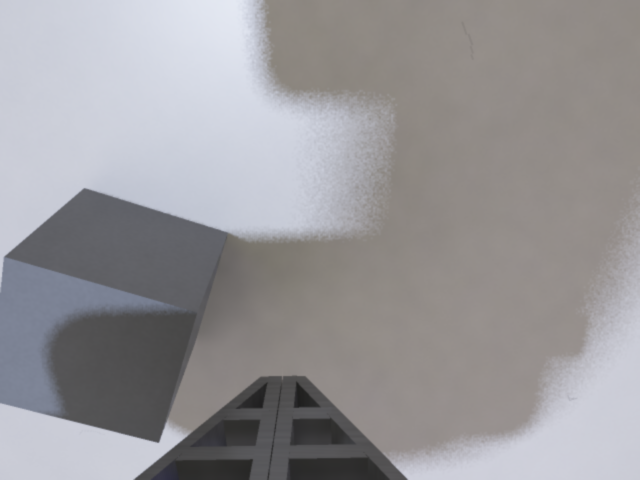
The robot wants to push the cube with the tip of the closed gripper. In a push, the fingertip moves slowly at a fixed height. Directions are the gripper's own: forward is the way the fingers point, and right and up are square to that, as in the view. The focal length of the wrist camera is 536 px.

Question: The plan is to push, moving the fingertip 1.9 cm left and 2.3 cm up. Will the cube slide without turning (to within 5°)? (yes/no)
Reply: no

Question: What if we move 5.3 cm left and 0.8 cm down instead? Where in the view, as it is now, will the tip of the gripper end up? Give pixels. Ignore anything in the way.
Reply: [23, 425]

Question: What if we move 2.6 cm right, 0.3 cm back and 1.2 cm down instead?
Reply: [416, 447]

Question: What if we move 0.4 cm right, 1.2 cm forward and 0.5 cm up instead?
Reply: [304, 333]

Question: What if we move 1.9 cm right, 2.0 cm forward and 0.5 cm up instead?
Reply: [372, 310]
